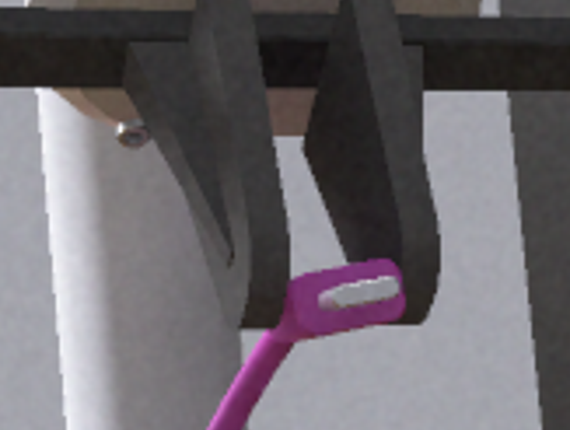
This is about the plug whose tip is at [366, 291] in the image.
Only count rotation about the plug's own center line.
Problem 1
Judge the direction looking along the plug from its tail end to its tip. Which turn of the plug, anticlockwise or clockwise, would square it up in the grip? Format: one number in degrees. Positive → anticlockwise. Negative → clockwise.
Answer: 9

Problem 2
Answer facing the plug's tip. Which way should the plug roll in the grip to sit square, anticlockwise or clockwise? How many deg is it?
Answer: 9 degrees clockwise

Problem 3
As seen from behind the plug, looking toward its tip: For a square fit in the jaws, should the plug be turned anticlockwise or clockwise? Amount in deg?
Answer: 9 degrees anticlockwise
